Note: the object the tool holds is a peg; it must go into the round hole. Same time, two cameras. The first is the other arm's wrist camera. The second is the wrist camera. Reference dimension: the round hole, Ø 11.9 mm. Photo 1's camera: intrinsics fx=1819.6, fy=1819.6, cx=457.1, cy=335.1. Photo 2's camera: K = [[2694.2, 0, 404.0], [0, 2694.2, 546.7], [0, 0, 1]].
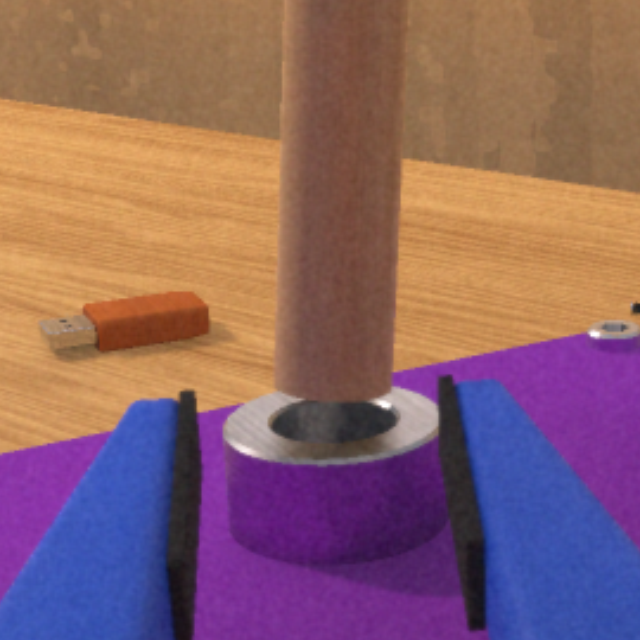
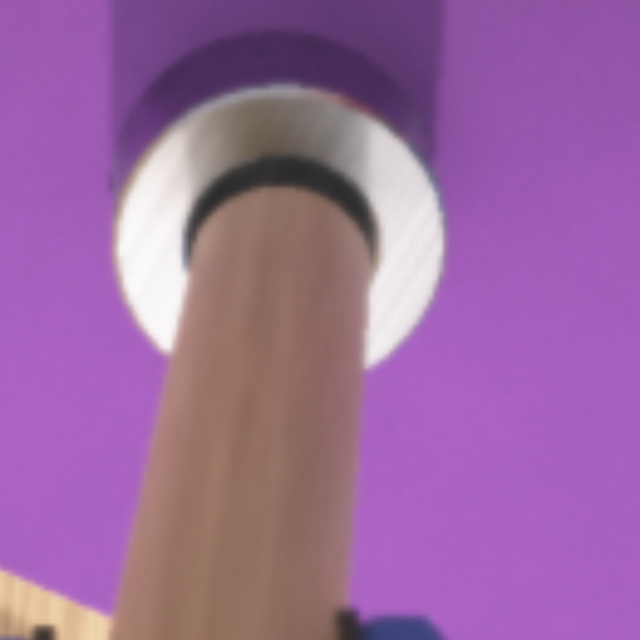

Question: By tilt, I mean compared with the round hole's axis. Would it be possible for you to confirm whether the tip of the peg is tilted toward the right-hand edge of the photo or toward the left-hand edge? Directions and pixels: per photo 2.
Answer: It is tilted toward the right-hand edge.
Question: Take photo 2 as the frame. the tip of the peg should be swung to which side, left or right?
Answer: left
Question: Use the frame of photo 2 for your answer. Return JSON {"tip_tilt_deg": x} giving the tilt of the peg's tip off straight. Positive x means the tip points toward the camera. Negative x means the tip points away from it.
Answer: {"tip_tilt_deg": -2}
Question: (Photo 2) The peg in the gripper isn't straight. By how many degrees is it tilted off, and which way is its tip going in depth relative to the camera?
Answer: 2°, tip away from the camera
